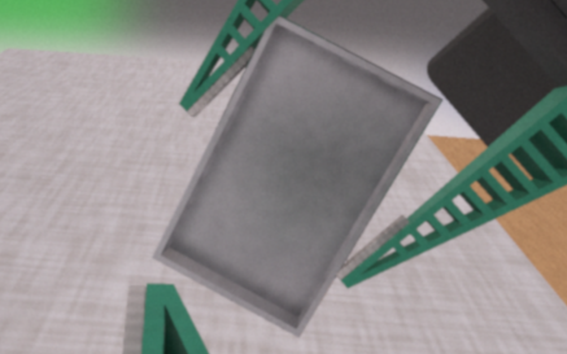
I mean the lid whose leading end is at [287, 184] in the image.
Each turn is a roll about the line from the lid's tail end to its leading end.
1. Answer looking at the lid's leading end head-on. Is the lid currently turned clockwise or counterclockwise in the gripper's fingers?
Counterclockwise

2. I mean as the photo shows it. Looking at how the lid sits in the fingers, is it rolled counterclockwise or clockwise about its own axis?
Counterclockwise
